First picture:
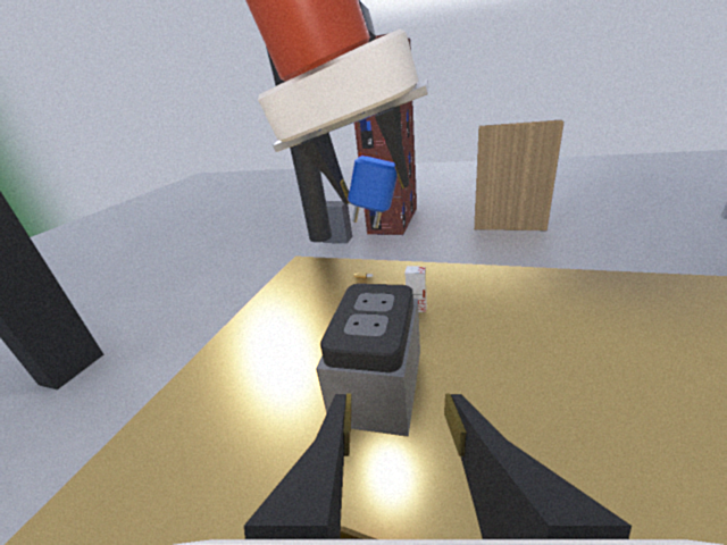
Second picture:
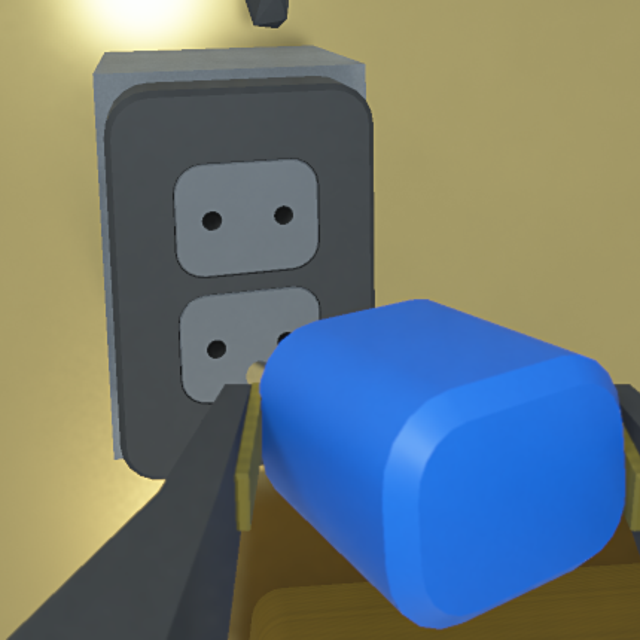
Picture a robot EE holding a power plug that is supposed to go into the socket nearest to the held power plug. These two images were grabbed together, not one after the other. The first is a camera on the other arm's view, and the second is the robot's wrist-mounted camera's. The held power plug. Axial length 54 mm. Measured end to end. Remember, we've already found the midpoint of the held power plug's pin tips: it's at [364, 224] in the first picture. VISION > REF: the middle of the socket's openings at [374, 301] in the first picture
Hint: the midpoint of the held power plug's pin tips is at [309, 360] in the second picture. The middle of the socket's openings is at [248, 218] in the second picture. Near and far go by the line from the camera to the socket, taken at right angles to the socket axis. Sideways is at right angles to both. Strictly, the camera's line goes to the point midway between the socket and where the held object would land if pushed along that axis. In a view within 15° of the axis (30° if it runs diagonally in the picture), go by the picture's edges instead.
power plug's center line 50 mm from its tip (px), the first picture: [376, 166]
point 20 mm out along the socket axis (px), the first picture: [372, 284]
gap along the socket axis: 81.9 mm
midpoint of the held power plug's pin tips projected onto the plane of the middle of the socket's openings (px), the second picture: [248, 224]
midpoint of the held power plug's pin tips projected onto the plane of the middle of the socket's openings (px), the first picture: [374, 302]
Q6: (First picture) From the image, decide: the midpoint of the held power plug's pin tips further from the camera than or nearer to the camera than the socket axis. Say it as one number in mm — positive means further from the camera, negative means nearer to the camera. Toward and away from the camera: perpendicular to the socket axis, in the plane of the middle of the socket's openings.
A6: -1.6
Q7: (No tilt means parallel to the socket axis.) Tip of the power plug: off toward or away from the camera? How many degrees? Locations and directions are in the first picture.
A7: Toward, 2°
